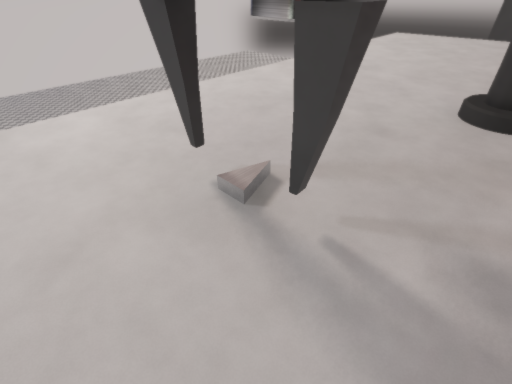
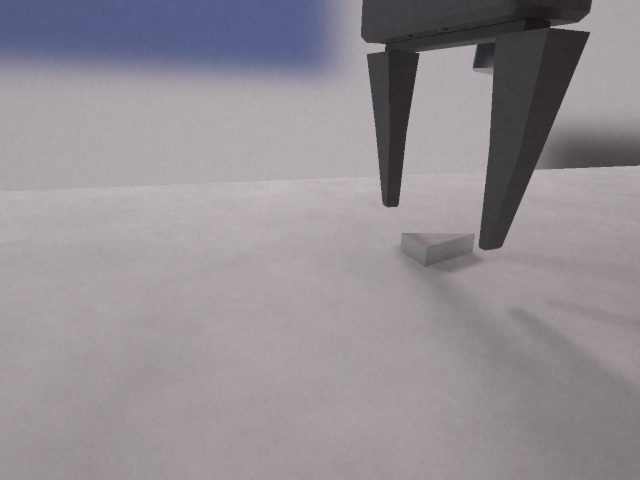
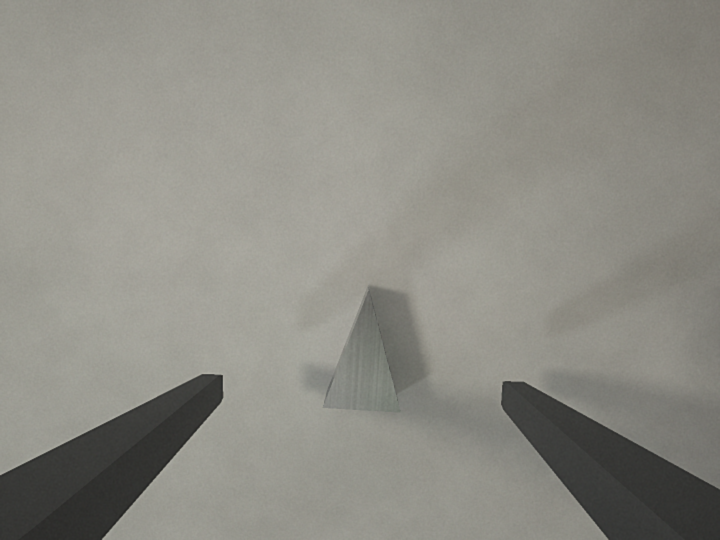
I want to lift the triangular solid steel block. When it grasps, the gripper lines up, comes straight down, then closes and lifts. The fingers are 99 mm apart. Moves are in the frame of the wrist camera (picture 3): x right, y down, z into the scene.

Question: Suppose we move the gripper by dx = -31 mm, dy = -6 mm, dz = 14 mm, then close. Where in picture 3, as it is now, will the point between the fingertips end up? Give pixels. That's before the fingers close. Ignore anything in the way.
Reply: (285, 359)

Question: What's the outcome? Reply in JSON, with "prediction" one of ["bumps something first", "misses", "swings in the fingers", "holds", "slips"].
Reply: {"prediction": "holds"}
